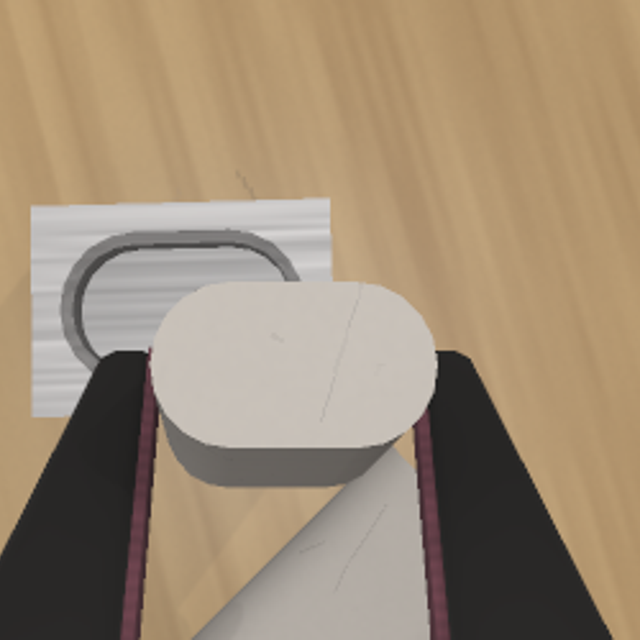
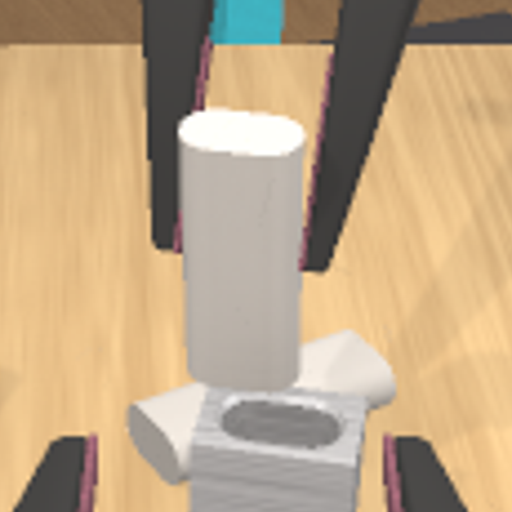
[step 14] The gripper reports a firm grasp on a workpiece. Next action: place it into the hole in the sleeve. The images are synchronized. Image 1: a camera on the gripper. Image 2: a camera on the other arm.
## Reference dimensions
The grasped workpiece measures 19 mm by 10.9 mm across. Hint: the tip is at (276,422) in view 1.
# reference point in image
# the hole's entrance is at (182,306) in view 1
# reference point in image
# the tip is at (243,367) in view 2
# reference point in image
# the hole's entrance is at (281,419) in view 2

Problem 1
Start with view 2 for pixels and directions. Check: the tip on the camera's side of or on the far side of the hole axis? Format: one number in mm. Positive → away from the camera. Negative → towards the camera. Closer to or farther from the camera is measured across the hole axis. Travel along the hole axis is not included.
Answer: 11.0
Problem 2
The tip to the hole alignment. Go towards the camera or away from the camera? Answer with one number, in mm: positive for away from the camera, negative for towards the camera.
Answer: -11.0
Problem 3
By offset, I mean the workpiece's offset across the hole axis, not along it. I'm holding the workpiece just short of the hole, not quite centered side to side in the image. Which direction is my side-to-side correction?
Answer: Rightward.
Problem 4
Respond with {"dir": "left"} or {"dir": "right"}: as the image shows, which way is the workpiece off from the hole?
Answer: {"dir": "left"}
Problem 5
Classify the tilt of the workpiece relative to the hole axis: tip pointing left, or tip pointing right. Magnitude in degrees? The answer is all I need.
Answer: Right, 2 degrees
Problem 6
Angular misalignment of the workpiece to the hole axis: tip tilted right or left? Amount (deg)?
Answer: Right, 2 degrees
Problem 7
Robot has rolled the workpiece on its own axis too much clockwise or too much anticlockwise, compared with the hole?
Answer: clockwise
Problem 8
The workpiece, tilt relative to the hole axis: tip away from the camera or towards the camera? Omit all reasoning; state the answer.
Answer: Away
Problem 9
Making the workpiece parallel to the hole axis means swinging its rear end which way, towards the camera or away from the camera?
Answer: Away
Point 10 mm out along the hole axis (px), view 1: (177,303)
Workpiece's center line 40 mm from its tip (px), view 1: (290,375)
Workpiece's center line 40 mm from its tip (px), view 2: (241,172)
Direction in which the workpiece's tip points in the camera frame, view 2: [0.01, 0.83, 0.56]
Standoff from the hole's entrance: 1.9 mm
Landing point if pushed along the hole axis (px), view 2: (242,376)
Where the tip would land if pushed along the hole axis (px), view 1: (276,421)
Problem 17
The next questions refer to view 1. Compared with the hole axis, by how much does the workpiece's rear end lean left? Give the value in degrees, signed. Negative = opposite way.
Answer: -1
